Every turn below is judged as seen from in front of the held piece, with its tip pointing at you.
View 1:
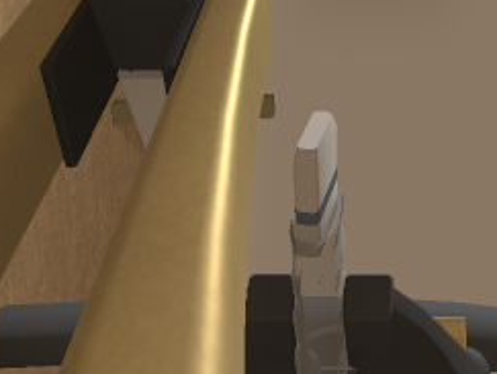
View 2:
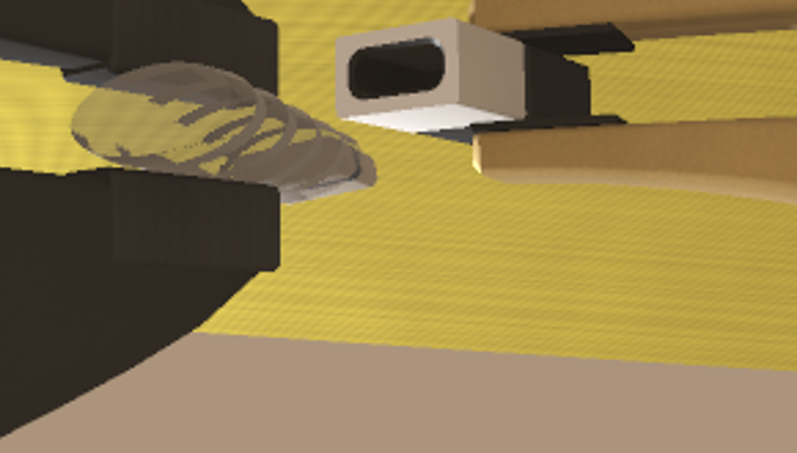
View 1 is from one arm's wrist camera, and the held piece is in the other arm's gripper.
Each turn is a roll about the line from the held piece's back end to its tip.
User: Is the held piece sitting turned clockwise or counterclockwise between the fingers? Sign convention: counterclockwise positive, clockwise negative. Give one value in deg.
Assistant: -10

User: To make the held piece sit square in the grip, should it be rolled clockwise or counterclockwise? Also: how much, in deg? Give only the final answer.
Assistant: counterclockwise, 10°
